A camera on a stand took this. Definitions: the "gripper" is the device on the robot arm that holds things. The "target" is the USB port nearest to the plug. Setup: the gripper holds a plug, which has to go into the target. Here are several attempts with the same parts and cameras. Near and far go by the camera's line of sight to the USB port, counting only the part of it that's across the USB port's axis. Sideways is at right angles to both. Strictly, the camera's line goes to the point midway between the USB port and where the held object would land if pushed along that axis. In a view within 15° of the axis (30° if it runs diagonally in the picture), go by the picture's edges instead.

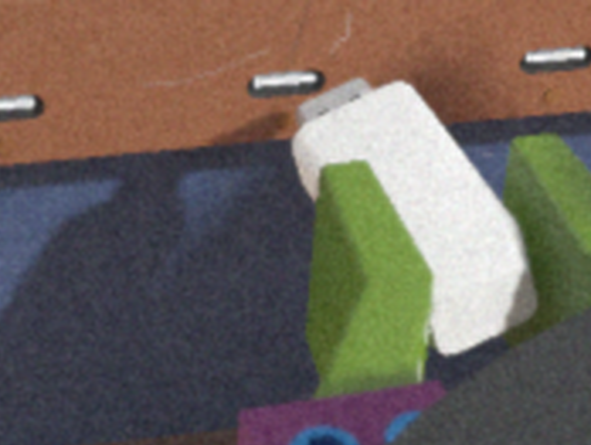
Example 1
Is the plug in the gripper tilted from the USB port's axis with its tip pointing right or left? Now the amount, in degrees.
left, 7°
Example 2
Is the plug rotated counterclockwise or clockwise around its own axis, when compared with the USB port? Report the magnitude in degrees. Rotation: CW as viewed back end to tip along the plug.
counterclockwise, 18°
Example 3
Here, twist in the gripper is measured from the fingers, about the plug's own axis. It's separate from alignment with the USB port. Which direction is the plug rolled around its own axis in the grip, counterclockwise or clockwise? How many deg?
counterclockwise, 18°
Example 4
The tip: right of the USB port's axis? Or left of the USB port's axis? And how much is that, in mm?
right, 3.5 mm
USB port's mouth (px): x=286, y=84
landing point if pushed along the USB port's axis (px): x=309, y=55
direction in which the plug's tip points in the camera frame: [-0.33, -0.70, 0.64]
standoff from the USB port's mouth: 8.9 mm

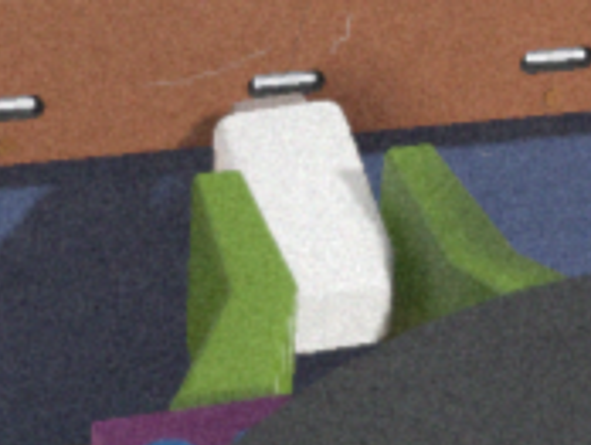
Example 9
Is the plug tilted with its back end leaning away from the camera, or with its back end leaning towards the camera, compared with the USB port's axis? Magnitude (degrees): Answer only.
towards, 2°
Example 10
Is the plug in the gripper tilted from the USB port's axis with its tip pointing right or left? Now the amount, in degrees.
right, 3°
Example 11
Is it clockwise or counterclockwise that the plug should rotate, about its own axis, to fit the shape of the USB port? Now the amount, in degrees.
clockwise, 6°
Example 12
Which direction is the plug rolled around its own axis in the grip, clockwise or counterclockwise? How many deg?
counterclockwise, 6°
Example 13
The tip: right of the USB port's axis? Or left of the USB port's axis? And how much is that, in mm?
left, 2.8 mm
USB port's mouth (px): x=286, y=84
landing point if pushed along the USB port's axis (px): x=259, y=89
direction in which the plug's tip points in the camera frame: [-0.14, -0.72, 0.68]
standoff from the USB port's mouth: 3.6 mm

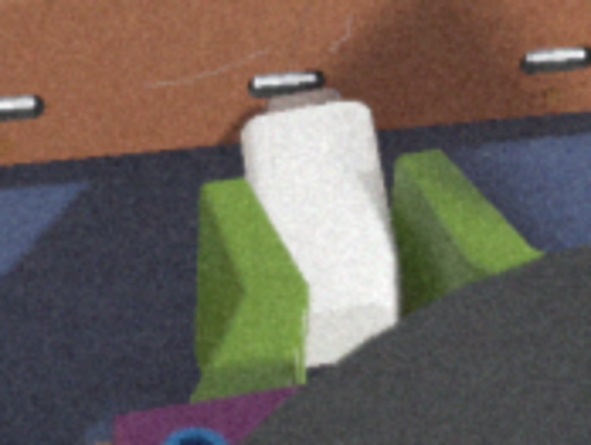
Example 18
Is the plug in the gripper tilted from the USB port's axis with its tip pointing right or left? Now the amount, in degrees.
right, 9°
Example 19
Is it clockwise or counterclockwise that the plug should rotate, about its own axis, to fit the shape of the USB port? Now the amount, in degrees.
clockwise, 11°
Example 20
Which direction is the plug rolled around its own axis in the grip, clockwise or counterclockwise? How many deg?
counterclockwise, 12°
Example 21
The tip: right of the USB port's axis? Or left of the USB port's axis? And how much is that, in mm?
right, 0.7 mm
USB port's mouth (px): x=286, y=84
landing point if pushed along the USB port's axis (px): x=296, y=88
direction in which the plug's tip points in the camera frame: [-0.06, -0.76, 0.64]
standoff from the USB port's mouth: 2.6 mm

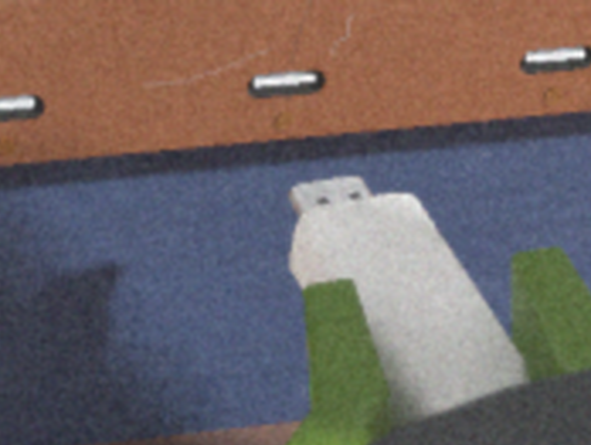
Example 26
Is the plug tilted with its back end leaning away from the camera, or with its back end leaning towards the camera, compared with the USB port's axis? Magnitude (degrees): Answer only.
away, 9°
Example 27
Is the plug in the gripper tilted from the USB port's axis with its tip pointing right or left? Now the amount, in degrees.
left, 6°
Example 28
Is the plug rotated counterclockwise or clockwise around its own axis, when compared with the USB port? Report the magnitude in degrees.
clockwise, 3°
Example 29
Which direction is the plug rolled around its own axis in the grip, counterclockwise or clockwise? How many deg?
clockwise, 11°
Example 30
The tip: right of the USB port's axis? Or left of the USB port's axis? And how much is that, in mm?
left, 0.8 mm
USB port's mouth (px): x=286, y=84
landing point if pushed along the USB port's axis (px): x=284, y=100
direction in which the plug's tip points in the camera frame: [-0.36, -0.75, 0.55]
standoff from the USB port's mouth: 17.2 mm

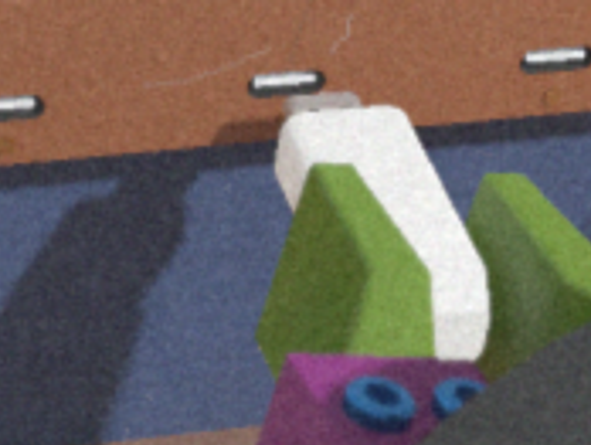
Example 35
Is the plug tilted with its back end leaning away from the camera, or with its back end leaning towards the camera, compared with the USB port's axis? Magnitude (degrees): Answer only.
away, 4°
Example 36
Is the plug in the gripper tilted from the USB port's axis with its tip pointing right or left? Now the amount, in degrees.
left, 1°
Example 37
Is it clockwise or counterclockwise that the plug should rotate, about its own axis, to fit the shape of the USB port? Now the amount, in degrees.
counterclockwise, 3°
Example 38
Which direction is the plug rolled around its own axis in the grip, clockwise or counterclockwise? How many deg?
counterclockwise, 11°
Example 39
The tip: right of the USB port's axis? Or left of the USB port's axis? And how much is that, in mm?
right, 2.3 mm
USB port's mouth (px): x=286, y=84
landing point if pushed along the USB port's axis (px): x=304, y=70
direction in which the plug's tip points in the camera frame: [-0.24, -0.76, 0.61]
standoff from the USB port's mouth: 6.6 mm

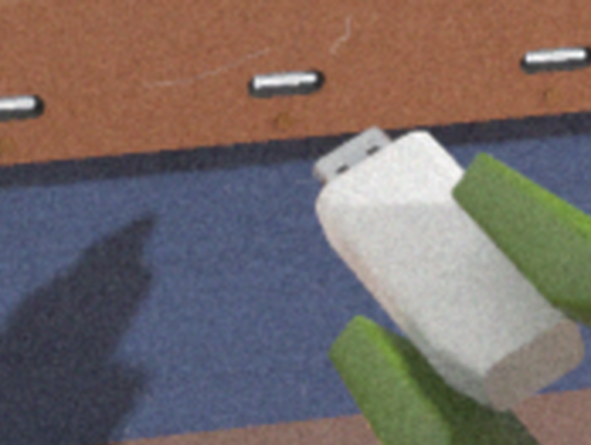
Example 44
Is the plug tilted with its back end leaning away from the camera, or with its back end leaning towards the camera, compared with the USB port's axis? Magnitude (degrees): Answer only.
away, 5°
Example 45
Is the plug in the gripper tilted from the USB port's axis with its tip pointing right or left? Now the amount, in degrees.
left, 11°
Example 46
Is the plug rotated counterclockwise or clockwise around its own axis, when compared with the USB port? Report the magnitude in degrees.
counterclockwise, 23°
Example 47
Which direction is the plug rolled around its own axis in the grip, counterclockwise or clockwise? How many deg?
clockwise, 29°
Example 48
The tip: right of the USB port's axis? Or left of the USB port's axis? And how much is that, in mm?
right, 2.7 mm
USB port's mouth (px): x=286, y=84
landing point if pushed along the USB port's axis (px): x=309, y=73
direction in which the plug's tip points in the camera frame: [-0.40, -0.68, 0.62]
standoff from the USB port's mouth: 15.5 mm

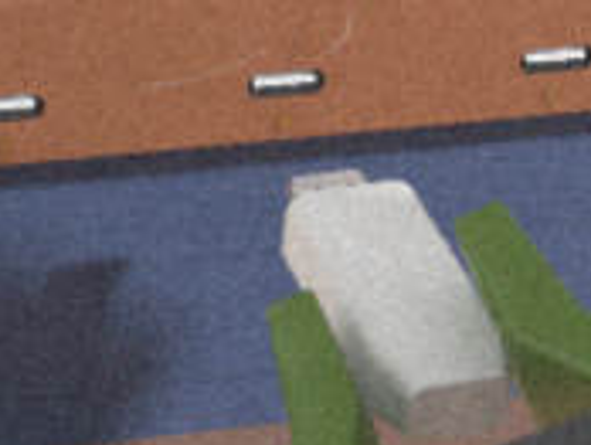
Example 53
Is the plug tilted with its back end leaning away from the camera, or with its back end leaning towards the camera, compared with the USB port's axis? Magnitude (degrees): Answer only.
away, 2°
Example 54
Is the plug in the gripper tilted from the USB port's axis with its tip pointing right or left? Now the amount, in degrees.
left, 4°
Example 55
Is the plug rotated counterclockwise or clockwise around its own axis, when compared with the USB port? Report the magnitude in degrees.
clockwise, 1°
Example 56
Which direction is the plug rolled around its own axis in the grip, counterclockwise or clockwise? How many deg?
clockwise, 25°
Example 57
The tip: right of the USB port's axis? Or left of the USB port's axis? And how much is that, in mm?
left, 0.7 mm
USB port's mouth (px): x=286, y=84
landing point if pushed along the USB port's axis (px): x=286, y=100
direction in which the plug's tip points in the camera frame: [-0.28, -0.71, 0.65]
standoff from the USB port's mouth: 16.1 mm

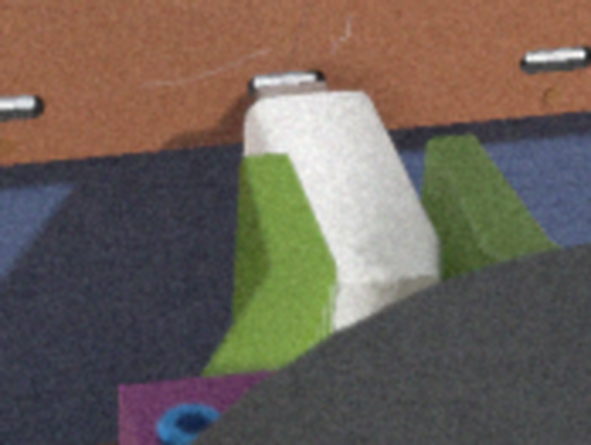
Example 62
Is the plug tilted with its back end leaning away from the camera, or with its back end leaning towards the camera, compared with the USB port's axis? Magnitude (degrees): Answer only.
0°
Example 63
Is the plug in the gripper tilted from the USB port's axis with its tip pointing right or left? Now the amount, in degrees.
0°
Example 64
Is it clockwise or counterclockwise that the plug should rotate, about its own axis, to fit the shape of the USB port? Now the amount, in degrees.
0°
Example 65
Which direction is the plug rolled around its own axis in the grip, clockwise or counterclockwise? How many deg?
0°
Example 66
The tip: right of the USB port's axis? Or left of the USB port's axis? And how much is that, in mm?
0.0 mm
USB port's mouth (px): x=286, y=84
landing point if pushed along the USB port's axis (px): x=286, y=84
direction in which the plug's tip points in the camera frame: [-0.21, -0.72, 0.66]
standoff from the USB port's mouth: 1.8 mm
